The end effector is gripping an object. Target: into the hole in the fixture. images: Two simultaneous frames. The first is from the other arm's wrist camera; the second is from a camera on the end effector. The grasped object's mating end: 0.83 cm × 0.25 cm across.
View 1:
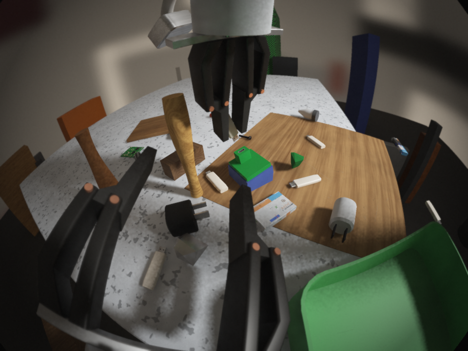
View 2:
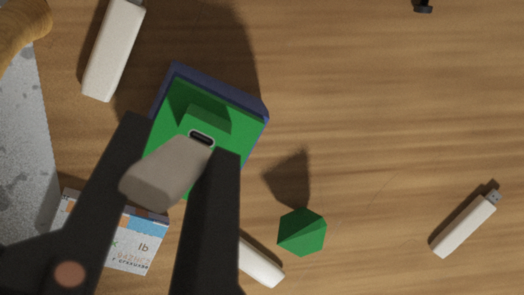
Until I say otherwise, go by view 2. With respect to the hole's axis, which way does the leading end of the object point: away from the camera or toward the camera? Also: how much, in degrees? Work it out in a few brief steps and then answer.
Leading end at (198, 144)
30 mm back along its center line: (168, 172)
If it were straight, that would be at (185, 185)
The difference has a component of 7.7 px toward the camera
At about 3.73 px/mm, that's 7.7 / 3.73 = 2.1 mm
Its rear end leans asin(2.1 / 30) = 4° that way, so its leading end points away from the camera
=> Away, 4°

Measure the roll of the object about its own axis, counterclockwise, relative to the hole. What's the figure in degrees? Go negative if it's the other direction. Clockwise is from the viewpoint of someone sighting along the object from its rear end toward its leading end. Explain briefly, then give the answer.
Across its leading end, its midline runs from (186, 138) to (210, 150)
Matched to the hole, that would run from (186, 138) to (209, 151)
So it's rolled about 2° counterclockwise
=> 2

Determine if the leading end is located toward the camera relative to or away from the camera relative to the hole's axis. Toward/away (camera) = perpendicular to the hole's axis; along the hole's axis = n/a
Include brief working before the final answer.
View 2: leading end at (198, 144), hole at (201, 138)
View 1: leading end at (236, 139), hole at (241, 150)
Let g be the gap along the axis, d the offset away from view 2's camera, and s the offset to the right in view 2
s ≈ -0.4 mm
In view 2 it looks 2.1 mm out along the axis: 0.34 g + 0.94 d = 2.1
In view 1 it looks 14.9 mm out along the axis: 0.8 g - 0.5 d + 0.34 s = 14.9
Solving: g = 16.5 mm, d = -3.7 mm
=> Toward

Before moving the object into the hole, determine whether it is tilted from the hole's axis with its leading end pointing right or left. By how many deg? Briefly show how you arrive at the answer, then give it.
Leading end at (198, 144)
30 mm back along its center line: (168, 172)
If it were straight, that would be at (185, 185)
The difference has a component of 20.2 px left
At about 4.15 px/mm, that's 20.2 / 4.15 = 4.9 mm
Its rear end leans asin(4.9 / 30) = 9° that way, so its leading end points right
=> Right, 9°
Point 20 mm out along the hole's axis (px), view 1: (237, 137)
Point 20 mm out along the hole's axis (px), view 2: (194, 159)
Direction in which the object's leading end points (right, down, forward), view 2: [0.11, -0.23, 0.97]
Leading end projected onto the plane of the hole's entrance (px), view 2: (203, 128)
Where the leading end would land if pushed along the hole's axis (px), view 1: (239, 150)

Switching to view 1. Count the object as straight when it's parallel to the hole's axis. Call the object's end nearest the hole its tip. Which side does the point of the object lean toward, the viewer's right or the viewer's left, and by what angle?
The viewer's right, 10°

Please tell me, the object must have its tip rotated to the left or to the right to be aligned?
To the left.
